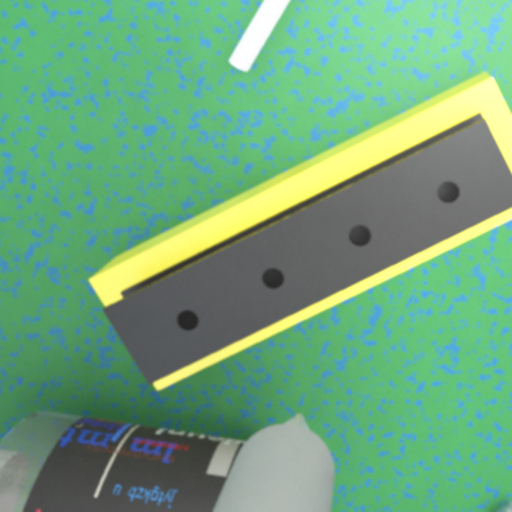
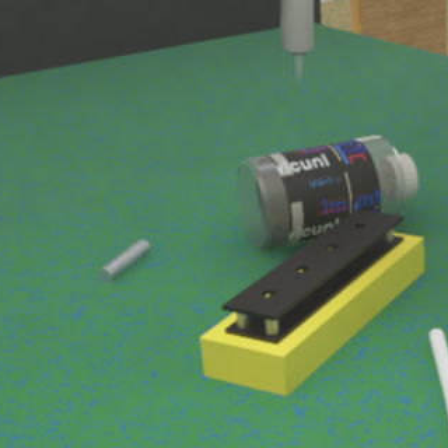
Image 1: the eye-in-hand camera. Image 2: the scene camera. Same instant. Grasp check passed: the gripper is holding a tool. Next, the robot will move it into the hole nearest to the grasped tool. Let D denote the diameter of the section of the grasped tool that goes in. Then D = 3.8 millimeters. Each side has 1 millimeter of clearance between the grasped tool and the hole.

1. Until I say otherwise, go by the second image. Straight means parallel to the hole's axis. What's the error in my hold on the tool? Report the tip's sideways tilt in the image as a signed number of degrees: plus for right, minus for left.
-3.2°
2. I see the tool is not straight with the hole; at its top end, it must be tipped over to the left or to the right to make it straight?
It must be tipped to the left.
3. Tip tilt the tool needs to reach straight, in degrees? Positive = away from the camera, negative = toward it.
-11.5°
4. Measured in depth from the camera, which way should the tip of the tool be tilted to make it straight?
Toward the camera
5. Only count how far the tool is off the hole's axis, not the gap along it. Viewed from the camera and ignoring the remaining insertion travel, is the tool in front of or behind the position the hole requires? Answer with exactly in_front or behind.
behind
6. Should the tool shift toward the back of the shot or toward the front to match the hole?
Toward the front
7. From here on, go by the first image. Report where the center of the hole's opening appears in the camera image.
[359, 235]
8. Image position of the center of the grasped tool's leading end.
[300, 414]
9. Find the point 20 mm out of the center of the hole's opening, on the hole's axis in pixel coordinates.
[353, 266]
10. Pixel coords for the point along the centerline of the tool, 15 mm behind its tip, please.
[285, 468]
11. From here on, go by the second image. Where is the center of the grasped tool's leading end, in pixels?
[297, 87]
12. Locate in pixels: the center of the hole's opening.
[302, 268]
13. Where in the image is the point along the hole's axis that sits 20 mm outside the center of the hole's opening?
[299, 223]
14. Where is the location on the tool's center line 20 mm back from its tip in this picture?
[297, 37]
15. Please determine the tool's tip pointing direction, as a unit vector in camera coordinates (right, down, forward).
[-0.03, 0.78, 0.63]
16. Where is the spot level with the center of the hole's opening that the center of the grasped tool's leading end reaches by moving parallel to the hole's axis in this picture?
[308, 267]
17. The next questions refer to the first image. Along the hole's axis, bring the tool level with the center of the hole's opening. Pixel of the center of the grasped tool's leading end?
[349, 233]
